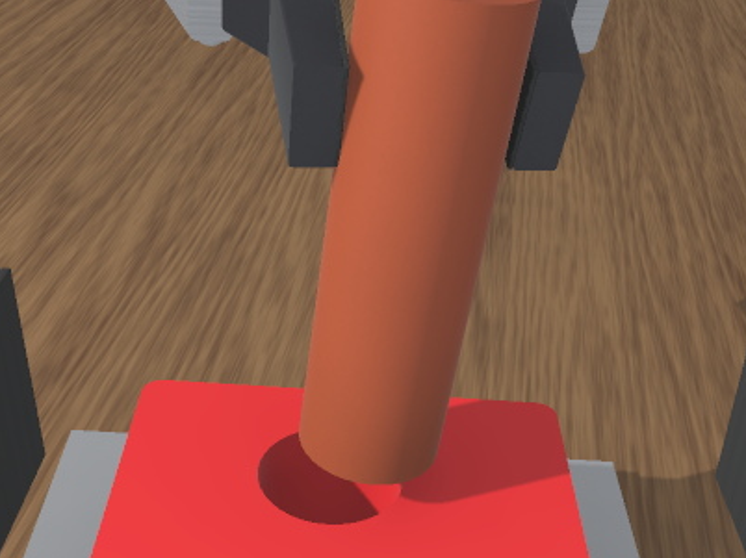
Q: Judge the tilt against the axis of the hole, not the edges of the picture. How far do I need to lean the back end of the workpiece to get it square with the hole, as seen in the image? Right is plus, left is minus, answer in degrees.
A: -4°

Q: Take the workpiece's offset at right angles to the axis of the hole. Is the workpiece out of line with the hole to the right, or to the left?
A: right

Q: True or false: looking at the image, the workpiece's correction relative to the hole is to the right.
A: False

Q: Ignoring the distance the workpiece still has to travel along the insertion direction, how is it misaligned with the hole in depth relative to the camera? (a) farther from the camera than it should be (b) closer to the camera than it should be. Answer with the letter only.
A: a

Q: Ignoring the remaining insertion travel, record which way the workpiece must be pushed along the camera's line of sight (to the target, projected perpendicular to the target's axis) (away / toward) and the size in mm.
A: Toward, 2 mm
